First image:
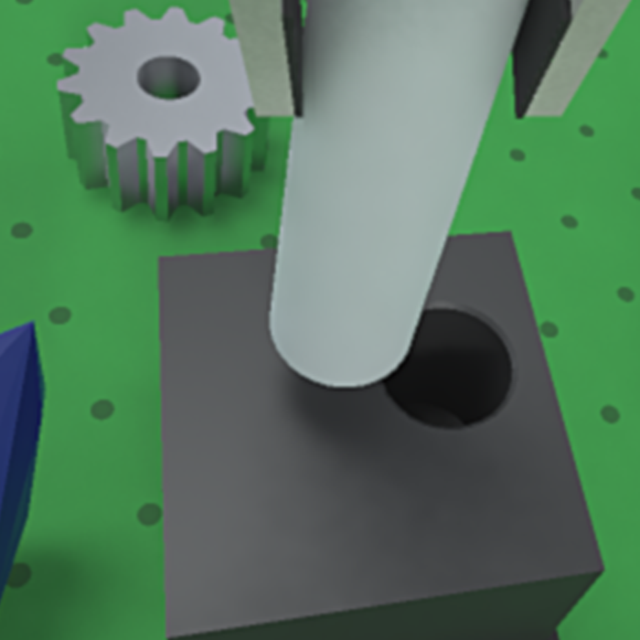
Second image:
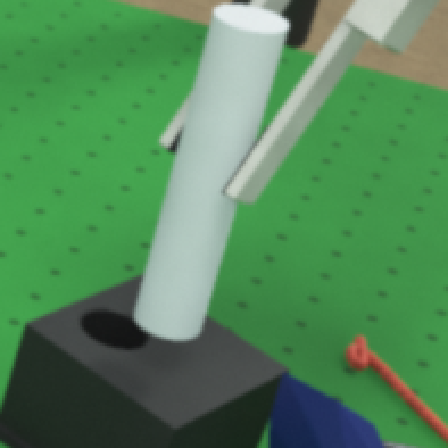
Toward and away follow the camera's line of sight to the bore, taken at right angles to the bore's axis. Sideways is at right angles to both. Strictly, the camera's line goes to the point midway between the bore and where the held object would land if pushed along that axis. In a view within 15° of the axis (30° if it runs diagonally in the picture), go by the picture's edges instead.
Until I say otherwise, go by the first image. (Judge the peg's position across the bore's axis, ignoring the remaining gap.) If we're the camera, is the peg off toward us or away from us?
toward us
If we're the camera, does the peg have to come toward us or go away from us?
away from us
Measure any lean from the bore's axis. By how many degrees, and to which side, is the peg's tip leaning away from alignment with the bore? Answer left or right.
3.8 degrees, left
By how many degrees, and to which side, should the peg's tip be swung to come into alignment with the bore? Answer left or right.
3.8 degrees, right
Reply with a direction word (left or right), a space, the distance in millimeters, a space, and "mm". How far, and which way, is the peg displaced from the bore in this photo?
left 18 mm
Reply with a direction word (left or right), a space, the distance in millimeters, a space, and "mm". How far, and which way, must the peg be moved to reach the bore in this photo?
right 18 mm
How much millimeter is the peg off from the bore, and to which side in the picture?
18 mm to the left
